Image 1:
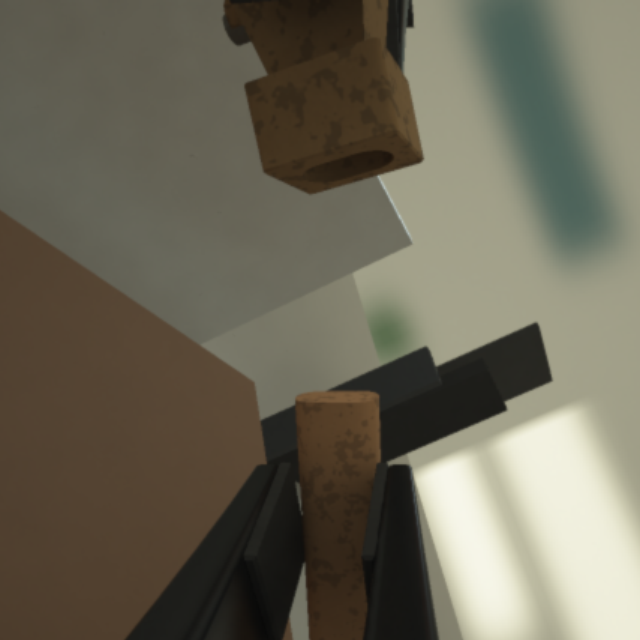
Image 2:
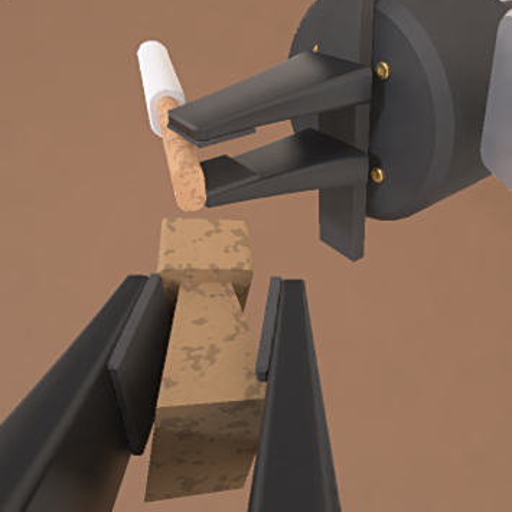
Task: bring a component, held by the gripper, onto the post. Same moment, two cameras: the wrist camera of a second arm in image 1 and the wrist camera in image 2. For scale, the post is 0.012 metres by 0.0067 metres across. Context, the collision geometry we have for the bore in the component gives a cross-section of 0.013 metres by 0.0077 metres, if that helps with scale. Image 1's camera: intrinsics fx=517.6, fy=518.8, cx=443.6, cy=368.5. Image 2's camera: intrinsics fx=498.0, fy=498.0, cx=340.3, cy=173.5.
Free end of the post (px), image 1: (337, 396)
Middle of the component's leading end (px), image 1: (348, 167)
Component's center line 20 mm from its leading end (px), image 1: (316, 17)
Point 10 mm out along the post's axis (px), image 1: (334, 327)
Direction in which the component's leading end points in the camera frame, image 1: [0.20, 0.98, 0.07]
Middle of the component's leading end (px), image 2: (199, 258)
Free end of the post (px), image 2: (190, 188)
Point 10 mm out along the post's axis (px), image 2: (195, 209)
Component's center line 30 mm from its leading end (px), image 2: (205, 430)
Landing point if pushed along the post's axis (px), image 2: (179, 180)
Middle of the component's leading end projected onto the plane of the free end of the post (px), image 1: (356, 393)
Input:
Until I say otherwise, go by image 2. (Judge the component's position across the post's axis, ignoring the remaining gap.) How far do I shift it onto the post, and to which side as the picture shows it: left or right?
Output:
1.7 mm to the right
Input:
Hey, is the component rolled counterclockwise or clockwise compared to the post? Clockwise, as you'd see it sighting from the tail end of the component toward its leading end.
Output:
Clockwise
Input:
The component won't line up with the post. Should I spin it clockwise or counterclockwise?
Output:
Spin it 11.9° counterclockwise.
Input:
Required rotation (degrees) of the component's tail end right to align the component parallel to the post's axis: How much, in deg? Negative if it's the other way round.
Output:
+8.6
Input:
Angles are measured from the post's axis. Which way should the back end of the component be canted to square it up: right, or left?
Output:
It should be canted right.
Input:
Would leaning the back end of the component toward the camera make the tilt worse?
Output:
No
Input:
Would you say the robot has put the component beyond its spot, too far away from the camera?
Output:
No
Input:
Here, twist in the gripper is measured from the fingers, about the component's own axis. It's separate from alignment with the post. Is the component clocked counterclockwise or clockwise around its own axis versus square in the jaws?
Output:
Clockwise
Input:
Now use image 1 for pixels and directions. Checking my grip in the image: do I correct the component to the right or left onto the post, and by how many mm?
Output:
Left, 2.7 mm
